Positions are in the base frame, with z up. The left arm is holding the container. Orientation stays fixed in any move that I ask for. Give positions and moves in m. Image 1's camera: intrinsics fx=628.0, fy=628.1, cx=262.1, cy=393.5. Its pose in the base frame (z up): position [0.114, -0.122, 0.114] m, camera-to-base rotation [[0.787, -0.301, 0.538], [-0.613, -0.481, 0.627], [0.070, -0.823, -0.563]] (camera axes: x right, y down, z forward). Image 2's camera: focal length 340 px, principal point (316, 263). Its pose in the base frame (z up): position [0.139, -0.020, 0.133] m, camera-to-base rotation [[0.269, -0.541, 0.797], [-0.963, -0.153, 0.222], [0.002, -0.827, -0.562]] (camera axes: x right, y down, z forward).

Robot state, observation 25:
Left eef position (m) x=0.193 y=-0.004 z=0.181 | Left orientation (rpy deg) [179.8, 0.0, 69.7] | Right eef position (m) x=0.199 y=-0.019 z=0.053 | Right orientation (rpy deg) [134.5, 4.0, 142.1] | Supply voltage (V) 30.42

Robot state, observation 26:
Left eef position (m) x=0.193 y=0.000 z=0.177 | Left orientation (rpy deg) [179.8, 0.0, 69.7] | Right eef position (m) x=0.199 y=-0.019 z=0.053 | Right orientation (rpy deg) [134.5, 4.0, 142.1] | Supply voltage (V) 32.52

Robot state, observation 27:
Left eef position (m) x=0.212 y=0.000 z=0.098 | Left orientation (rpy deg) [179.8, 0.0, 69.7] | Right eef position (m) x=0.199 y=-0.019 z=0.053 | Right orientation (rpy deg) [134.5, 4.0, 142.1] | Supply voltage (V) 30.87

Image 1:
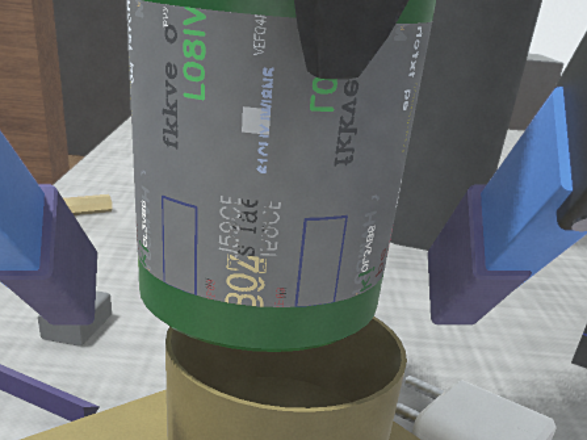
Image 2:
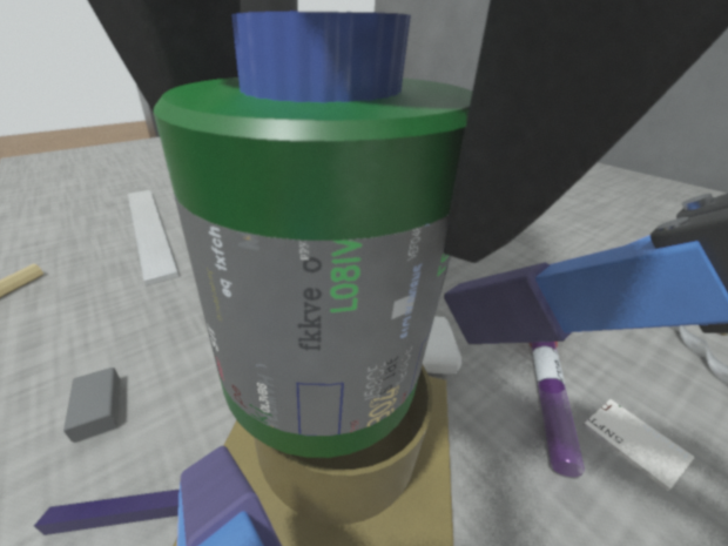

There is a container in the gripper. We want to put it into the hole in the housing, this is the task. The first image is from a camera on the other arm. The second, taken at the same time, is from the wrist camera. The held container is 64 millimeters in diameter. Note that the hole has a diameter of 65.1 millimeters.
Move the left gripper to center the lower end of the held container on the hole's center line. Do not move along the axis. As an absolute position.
x=0.218 y=-0.006 z=0.098
